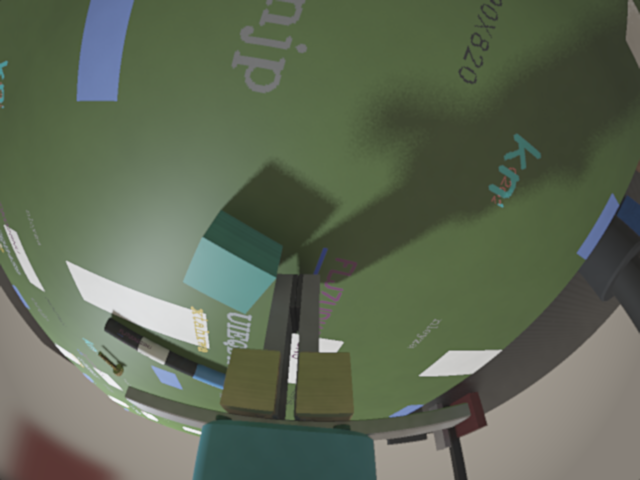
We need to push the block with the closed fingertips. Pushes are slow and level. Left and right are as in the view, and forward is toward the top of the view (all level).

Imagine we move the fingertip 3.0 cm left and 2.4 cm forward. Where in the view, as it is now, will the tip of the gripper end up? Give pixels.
(234, 251)

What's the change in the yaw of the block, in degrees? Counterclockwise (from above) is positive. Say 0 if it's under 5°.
36
